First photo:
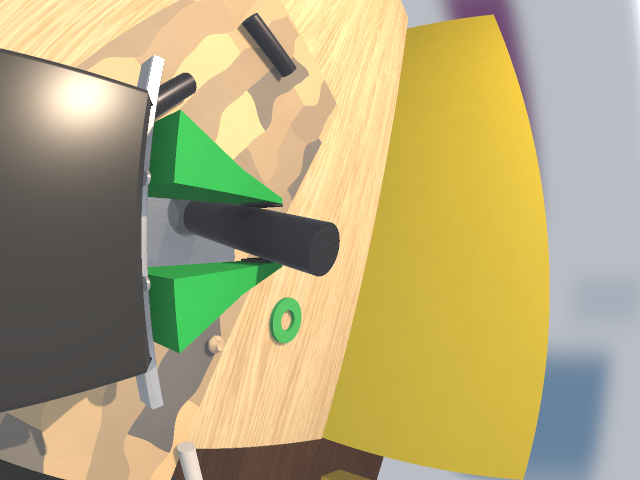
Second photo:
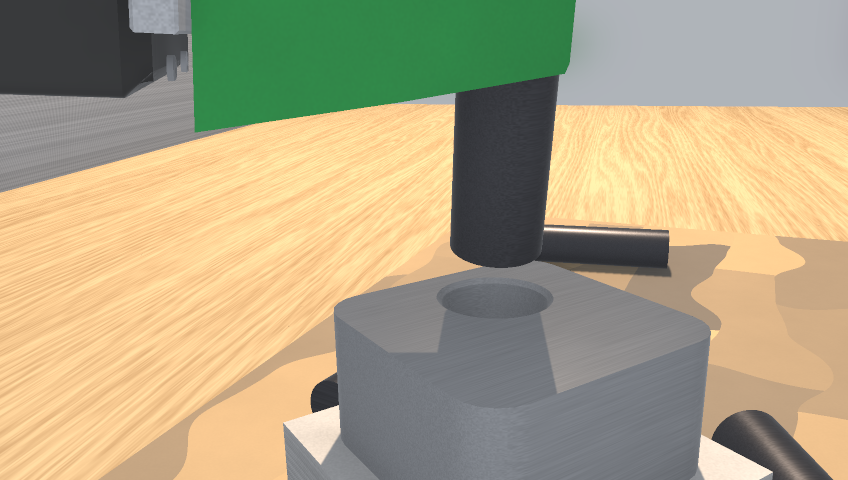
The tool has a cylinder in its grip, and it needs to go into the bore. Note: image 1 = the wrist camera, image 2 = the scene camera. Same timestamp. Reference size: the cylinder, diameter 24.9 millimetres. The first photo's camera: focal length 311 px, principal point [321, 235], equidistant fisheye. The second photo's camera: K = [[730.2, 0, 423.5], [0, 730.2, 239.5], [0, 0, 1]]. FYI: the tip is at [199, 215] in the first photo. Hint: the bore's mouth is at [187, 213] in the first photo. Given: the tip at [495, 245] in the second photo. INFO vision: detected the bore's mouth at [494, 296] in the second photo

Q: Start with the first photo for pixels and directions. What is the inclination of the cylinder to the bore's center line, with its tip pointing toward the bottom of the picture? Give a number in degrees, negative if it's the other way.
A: -11

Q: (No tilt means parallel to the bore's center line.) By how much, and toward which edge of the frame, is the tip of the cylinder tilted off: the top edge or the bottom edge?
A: 11° toward the top edge

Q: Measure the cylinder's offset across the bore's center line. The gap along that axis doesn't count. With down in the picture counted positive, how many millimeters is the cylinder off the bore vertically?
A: 2 mm

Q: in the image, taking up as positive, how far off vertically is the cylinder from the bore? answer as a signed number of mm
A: -2 mm

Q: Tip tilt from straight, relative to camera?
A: 2° away from the camera.

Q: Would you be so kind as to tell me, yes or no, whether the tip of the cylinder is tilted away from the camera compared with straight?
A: Yes

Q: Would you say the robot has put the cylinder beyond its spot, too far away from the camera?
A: No

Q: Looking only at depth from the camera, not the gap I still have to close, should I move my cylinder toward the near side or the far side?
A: Toward the far side.

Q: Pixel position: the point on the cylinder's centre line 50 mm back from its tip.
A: [251, 230]

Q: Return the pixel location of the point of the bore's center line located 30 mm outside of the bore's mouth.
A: [213, 210]

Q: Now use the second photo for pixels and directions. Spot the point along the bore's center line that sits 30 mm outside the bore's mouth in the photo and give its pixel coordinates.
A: [495, 192]

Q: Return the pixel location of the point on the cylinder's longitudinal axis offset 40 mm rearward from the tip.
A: [505, 101]

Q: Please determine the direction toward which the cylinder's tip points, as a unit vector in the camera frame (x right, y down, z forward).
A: [-0.02, 0.89, 0.46]

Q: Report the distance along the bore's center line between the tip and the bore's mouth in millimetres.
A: 16 mm

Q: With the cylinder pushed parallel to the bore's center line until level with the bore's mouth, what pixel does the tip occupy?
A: [495, 299]

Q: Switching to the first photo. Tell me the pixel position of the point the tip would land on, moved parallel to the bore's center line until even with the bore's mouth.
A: [186, 216]

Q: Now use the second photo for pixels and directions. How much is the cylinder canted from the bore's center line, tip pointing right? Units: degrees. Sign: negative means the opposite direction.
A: -3

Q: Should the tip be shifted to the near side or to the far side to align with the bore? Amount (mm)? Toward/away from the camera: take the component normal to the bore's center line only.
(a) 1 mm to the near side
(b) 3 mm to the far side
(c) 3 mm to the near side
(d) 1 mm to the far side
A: b

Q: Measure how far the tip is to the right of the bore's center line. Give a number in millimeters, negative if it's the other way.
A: 0

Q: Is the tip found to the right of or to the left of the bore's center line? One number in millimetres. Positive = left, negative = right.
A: 0
